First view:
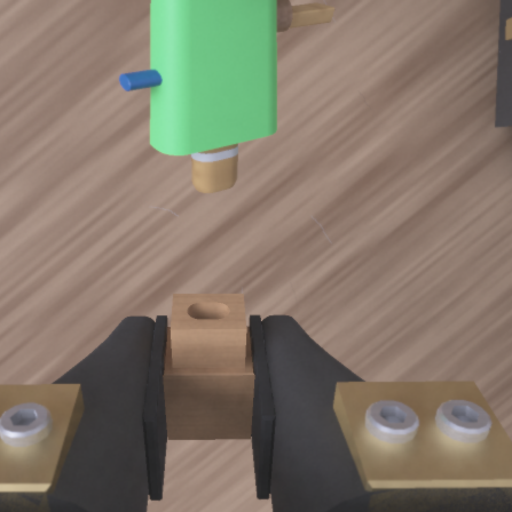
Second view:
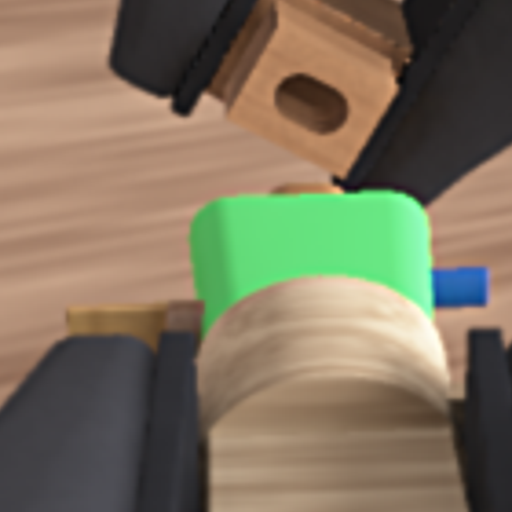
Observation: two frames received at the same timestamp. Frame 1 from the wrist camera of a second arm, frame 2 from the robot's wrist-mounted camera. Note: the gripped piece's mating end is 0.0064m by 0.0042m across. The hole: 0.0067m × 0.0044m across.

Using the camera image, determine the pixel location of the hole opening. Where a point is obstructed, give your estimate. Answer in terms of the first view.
[208, 310]
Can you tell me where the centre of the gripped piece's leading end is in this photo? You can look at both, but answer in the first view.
[214, 185]
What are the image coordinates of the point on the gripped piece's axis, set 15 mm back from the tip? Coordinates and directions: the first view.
[215, 68]
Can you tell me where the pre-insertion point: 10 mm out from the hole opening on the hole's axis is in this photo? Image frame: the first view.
[208, 256]
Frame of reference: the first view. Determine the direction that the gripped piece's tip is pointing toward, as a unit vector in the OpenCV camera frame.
[0.00, 0.78, 0.63]
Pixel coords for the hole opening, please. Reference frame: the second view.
[311, 104]
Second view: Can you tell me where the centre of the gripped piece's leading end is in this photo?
[305, 204]
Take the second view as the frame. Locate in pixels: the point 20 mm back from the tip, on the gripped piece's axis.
[316, 325]
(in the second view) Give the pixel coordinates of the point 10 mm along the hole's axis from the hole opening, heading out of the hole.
[316, 147]
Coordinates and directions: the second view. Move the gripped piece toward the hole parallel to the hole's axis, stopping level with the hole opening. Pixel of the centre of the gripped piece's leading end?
[295, 108]
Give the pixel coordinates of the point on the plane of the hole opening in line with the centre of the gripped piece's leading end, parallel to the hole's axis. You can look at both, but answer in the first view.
[214, 307]
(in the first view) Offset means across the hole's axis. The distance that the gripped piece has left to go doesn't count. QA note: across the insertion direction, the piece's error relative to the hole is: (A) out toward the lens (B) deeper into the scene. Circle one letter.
B
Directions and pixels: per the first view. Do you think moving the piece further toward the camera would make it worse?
No
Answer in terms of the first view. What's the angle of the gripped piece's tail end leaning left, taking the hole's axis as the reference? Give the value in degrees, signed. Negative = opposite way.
0
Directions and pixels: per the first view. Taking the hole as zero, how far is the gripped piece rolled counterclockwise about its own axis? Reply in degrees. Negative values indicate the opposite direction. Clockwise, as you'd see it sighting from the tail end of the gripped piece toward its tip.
30
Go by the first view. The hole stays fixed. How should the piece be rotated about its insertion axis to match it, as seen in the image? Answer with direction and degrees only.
clockwise 30 degrees
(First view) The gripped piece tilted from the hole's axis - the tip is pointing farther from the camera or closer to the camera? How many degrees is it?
0°
